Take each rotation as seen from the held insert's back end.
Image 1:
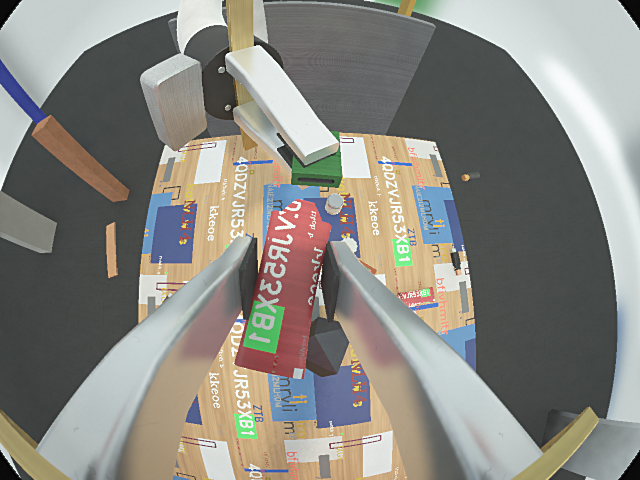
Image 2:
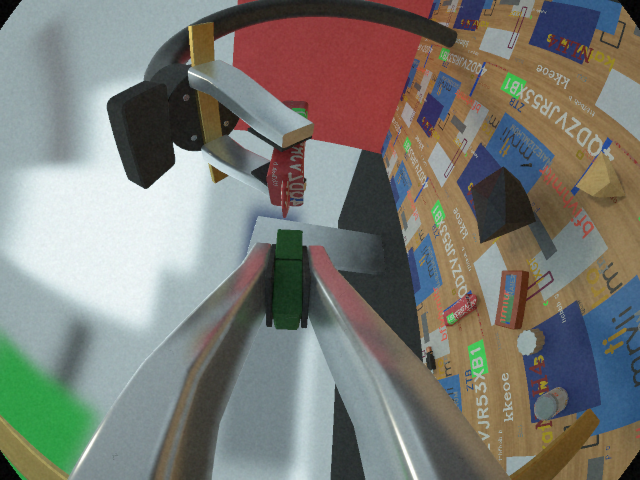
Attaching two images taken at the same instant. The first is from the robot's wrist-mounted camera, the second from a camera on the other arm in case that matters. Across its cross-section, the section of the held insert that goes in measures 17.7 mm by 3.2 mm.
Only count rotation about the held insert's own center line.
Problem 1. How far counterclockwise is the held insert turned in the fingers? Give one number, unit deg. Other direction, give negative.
-4

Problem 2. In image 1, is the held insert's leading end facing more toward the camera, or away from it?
away
